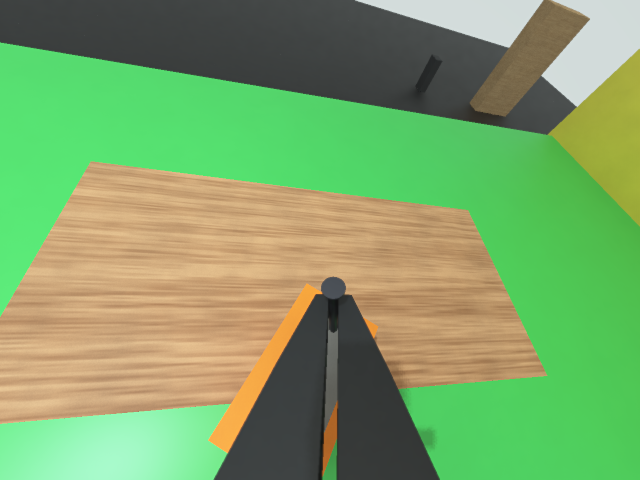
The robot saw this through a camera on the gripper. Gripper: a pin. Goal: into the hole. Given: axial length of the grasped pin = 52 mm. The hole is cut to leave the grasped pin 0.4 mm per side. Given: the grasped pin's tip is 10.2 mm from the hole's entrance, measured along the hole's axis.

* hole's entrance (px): [333, 328]
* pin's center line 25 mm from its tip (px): [333, 314]
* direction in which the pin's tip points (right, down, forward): [0.01, 0.64, 0.77]
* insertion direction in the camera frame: [-0.27, 0.55, 0.79]
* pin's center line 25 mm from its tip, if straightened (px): [347, 319]
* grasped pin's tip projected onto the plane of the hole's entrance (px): [328, 337]
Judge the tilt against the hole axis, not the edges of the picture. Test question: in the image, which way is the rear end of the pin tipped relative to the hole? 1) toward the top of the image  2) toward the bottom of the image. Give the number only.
1
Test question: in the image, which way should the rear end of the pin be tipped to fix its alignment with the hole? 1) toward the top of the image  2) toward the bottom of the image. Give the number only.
2
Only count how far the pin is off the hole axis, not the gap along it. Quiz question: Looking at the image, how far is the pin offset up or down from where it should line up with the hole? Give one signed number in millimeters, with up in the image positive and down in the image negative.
-5.6 mm
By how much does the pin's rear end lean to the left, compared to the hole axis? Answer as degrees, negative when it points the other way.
16
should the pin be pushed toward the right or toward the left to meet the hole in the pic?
toward the right
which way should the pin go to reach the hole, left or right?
right
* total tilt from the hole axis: 17 degrees
